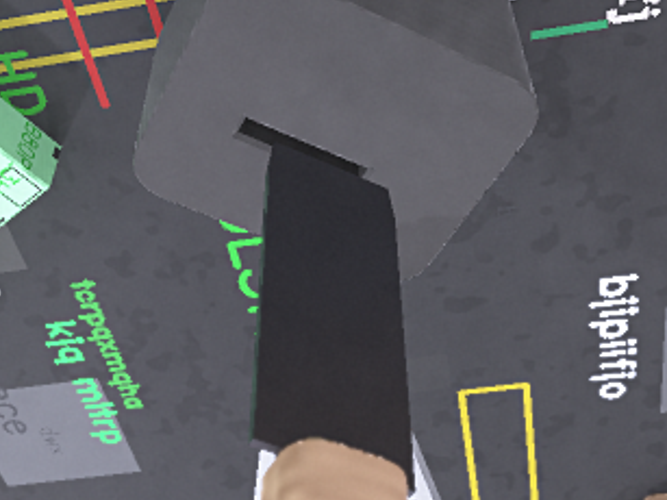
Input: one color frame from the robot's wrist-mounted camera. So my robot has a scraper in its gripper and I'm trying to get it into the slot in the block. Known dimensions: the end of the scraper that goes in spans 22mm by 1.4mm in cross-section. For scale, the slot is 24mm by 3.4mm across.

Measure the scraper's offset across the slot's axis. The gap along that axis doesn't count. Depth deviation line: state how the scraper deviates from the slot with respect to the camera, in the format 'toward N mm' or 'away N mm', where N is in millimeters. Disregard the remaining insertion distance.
toward 8.0 mm
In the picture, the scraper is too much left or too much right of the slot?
Too much right
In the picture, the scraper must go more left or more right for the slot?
More left
